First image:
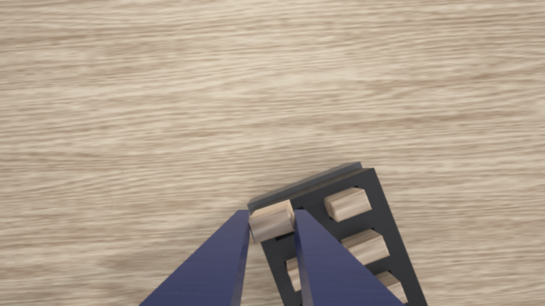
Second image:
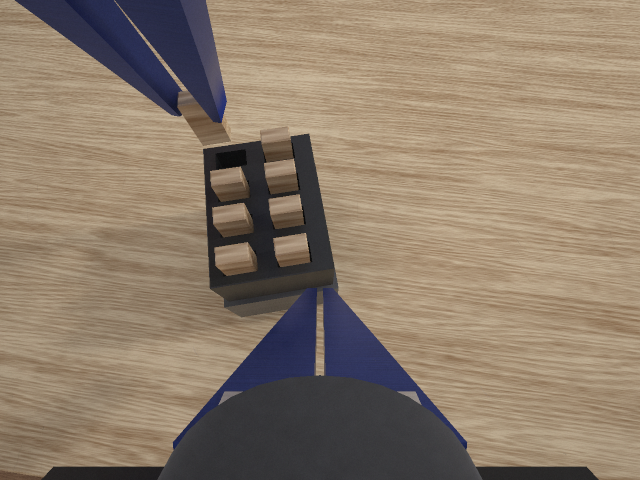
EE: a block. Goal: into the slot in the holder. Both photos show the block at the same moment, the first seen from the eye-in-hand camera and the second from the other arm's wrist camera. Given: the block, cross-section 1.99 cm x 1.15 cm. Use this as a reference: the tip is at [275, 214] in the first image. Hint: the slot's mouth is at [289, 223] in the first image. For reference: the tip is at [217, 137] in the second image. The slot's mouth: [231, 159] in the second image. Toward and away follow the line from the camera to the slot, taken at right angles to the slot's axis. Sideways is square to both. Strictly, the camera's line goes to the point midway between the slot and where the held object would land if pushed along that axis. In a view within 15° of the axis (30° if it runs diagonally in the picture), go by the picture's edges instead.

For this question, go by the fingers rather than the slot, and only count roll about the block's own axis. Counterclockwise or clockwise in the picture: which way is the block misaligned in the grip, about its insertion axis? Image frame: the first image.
counterclockwise
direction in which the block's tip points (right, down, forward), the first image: [0.07, 0.03, 1.00]
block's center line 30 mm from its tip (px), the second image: [199, 106]
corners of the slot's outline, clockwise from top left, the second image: [215, 153], [245, 149], [247, 165], [216, 169]
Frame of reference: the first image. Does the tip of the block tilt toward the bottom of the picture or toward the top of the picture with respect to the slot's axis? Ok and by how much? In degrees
up, 1 deg
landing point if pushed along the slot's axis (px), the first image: [275, 211]
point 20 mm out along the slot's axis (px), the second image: [223, 142]
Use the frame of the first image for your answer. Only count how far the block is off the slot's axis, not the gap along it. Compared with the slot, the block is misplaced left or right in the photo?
Left
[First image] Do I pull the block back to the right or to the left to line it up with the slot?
right
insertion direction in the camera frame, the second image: [0.01, 0.35, 0.94]
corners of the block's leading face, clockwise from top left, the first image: [257, 211], [288, 201], [293, 217], [263, 228]
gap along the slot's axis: 14 mm
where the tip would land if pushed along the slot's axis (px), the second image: [223, 149]
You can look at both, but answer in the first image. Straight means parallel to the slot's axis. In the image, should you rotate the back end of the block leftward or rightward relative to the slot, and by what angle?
Rightward, 4°
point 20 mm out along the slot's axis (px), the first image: [290, 228]
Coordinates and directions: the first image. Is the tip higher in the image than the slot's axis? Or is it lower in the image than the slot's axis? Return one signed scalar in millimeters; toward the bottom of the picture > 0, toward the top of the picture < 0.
-7
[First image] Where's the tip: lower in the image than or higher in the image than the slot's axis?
higher
